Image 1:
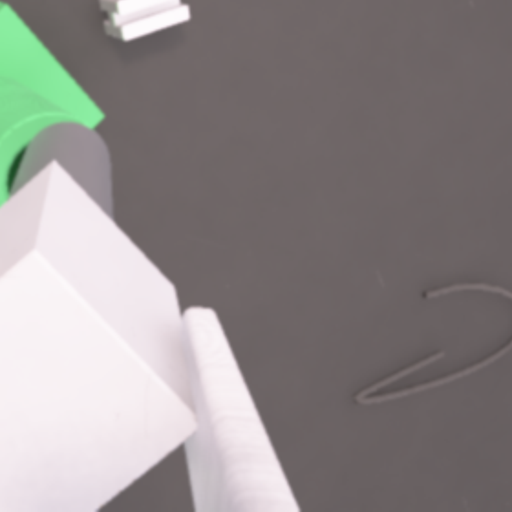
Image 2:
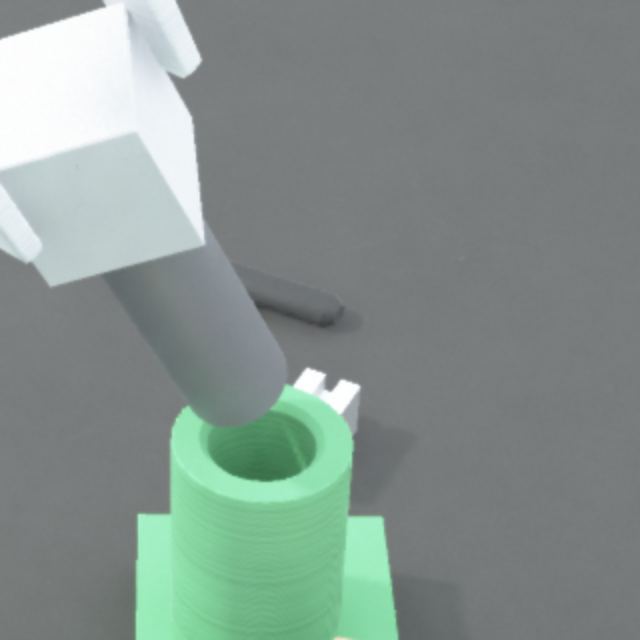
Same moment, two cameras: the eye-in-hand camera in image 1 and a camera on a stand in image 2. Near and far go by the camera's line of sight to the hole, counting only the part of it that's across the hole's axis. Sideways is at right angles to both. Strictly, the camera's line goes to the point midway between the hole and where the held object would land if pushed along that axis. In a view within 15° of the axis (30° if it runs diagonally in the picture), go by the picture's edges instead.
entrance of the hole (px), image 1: (47, 178)
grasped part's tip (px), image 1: (67, 163)
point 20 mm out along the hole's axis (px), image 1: (72, 200)
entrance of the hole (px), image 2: (261, 438)
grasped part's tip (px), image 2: (235, 379)
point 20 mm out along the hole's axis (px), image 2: (264, 377)
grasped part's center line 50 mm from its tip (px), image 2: (168, 274)
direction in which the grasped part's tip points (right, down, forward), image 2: [0.37, 0.58, 0.72]
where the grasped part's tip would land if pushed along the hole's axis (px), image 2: (234, 419)
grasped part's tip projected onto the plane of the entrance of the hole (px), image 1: (50, 150)
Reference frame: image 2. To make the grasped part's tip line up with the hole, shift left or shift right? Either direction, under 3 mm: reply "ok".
right
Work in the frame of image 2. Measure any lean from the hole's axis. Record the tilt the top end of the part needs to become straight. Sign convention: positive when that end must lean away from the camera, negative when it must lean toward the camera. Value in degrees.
20°
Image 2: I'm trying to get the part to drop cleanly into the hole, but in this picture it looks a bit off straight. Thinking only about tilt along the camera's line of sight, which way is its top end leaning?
Toward the camera
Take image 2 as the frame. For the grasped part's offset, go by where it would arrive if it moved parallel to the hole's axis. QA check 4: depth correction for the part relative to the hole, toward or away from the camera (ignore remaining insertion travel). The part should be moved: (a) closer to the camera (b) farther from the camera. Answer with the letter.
a
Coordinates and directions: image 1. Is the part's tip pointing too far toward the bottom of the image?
No
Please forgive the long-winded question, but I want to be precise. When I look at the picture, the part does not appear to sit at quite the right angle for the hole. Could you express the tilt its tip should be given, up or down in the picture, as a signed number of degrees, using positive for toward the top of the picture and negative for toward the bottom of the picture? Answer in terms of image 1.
-16°
